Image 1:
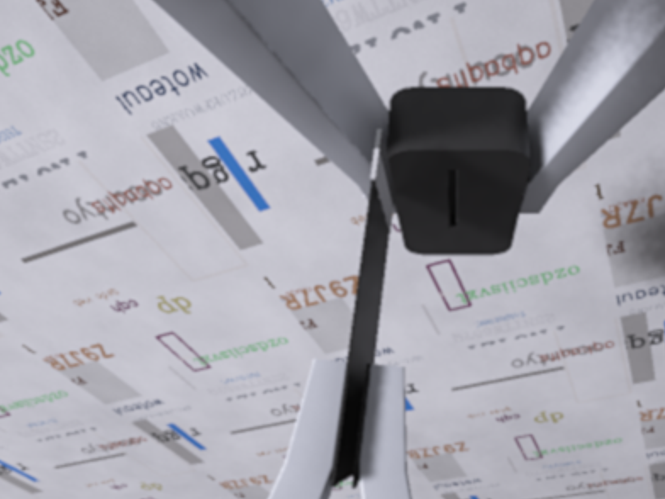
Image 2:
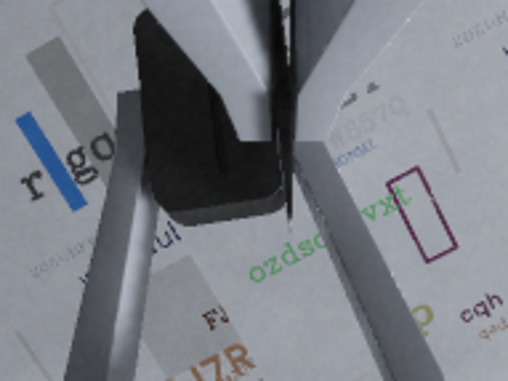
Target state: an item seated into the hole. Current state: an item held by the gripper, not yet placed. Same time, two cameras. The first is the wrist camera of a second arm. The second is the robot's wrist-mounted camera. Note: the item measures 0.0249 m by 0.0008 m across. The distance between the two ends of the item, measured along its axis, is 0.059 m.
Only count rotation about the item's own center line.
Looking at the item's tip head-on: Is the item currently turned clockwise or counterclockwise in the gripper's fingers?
Clockwise
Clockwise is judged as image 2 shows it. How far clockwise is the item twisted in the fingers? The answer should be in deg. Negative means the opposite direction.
-7
